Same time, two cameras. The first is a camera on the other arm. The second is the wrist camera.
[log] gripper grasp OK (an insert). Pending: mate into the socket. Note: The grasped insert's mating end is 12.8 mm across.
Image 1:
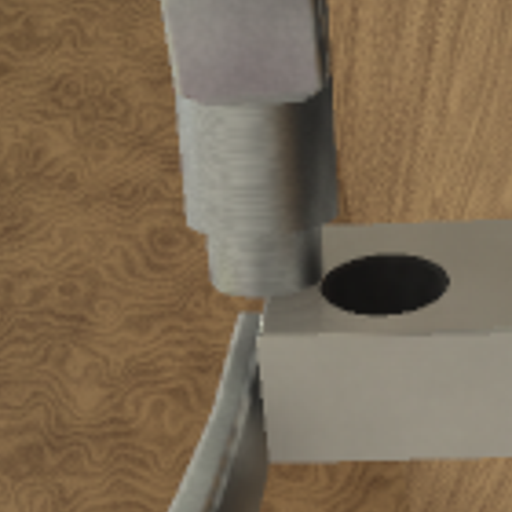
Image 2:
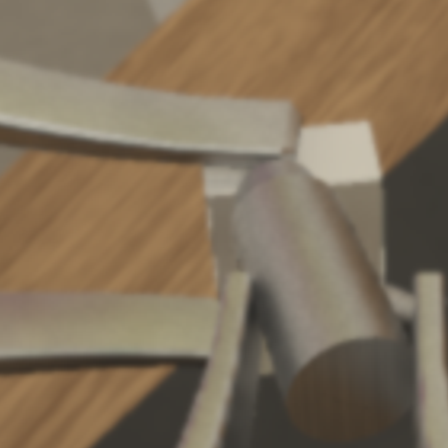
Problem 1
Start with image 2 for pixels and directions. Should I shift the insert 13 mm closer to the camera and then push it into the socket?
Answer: Not yet. That move goes the wrong way. Swing the insert's tail end 9.8° left, pivoting on its tip. Move the insert 13 mm farther from the camera. Then guide it straight in.
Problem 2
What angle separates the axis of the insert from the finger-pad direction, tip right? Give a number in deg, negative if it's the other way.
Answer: -18.1
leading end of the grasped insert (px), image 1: (267, 279)
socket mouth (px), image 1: (384, 283)
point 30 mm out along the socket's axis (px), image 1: (368, 26)
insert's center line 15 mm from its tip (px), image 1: (258, 148)
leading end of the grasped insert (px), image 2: (275, 193)
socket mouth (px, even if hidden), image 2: (283, 256)
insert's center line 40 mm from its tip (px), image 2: (349, 376)
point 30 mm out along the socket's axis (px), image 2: (297, 393)
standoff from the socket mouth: 1 mm
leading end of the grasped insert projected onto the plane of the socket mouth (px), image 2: (274, 189)
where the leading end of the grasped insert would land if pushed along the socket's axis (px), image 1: (268, 288)
